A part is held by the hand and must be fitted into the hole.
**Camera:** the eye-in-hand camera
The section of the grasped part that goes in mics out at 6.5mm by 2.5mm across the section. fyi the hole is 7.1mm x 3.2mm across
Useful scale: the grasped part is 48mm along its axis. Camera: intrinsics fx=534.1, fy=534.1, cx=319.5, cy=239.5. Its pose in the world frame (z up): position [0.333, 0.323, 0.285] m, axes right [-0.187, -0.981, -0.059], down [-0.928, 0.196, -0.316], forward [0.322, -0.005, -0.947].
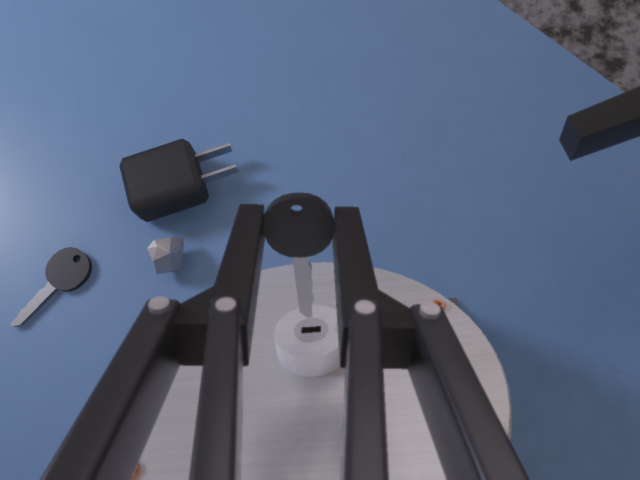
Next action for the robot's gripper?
It's lined up and straight, so slide it straight in.

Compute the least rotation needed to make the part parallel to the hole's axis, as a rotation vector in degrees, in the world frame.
[0, 0, 0]

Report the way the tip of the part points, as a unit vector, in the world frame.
[-0.60, 0.08, -0.80]

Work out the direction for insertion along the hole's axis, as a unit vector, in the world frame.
[-0.60, 0.08, -0.79]

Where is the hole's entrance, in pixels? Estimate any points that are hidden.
[311, 329]

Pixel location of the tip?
[309, 315]

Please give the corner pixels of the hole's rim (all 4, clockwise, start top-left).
[301, 327], [321, 326], [321, 332], [301, 333]

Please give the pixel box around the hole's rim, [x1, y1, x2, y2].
[301, 326, 321, 333]

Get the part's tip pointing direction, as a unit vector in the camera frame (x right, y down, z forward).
[0.08, 0.82, 0.56]

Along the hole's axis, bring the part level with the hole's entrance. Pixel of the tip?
[311, 329]

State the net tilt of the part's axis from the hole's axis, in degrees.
0 degrees
